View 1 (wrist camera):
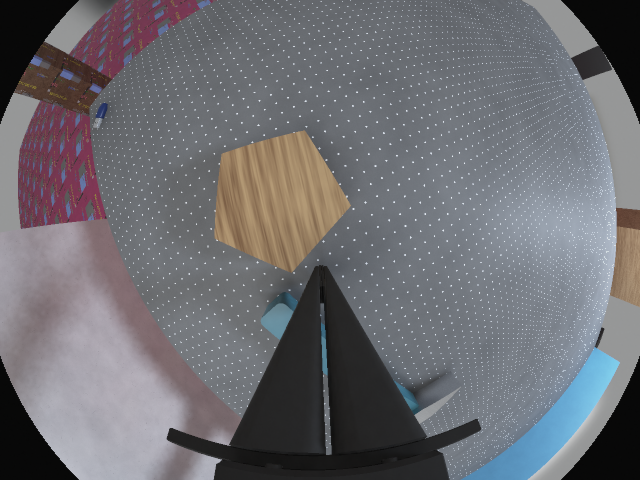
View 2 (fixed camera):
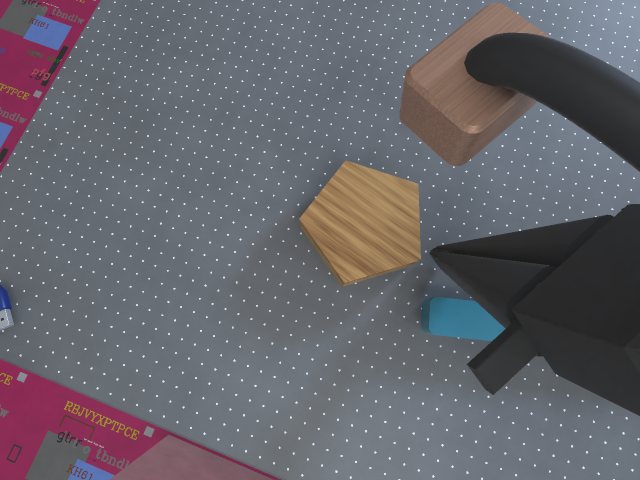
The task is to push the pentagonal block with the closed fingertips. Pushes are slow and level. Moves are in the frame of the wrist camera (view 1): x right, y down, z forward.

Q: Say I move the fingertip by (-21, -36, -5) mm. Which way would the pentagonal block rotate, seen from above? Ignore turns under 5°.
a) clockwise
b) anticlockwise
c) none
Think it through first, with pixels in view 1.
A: The push goes from (320, 273) to (290, 221).
In view 1, it goes mostly up.
The center of mass is at (277, 200).
The push's line passes through the center of mass.
Pushing up, through the center of mass, slides it with almost no turn.
Answer: c

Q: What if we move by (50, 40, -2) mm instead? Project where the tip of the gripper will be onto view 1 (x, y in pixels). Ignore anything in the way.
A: (386, 324)

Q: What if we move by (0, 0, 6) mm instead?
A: (320, 272)

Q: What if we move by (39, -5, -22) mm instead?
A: (384, 270)
